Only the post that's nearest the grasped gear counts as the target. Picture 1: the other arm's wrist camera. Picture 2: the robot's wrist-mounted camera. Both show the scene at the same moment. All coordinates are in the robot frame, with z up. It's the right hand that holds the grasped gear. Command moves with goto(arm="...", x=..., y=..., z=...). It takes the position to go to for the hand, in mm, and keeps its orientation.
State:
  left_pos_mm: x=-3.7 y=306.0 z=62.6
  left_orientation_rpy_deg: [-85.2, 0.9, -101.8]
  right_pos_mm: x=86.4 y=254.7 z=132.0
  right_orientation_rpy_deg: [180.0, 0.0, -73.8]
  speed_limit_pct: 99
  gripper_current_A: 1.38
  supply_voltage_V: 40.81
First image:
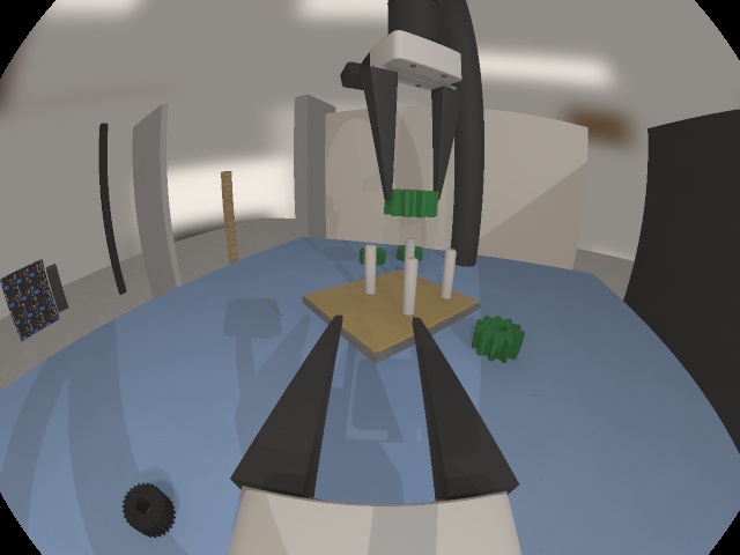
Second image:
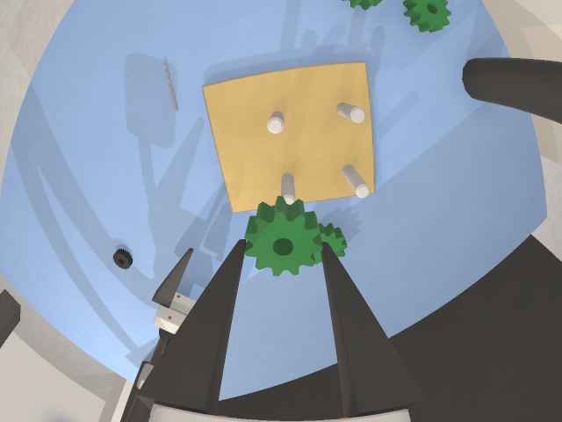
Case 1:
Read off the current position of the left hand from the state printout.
x=-3.7 y=306.0 z=62.6
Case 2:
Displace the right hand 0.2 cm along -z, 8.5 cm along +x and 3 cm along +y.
goto(arm="right", x=171.4, y=284.7, z=130.0)
